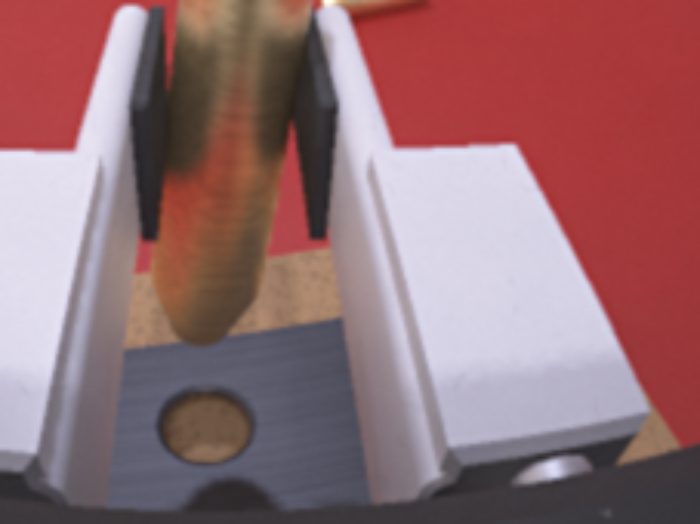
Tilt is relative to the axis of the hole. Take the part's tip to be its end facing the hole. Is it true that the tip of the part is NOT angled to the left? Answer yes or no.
no
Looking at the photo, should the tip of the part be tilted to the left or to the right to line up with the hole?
To the right.
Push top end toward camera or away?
toward
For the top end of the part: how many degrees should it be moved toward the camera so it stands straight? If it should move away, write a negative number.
+9°
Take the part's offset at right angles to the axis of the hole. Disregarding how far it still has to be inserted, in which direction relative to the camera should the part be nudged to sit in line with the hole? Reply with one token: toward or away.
away
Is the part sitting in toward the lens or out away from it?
in
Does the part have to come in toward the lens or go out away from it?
out
